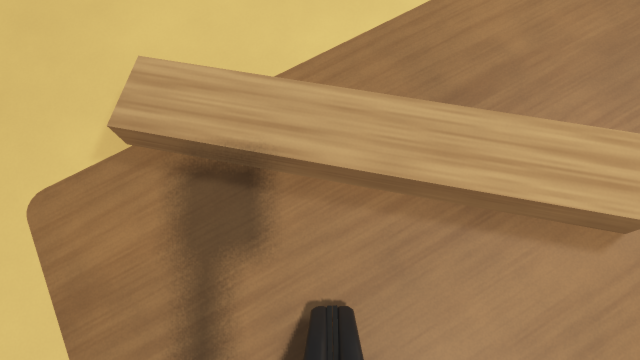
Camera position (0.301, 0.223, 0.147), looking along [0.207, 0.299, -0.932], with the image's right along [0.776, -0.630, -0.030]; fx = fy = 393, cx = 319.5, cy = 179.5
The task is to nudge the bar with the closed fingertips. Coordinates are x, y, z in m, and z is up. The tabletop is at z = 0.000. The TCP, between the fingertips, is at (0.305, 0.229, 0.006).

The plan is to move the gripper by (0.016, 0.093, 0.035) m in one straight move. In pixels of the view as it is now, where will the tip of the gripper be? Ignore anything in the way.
(193, 48)

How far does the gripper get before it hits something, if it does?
All the way

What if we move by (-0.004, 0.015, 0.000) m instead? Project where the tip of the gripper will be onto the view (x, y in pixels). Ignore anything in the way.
(295, 282)
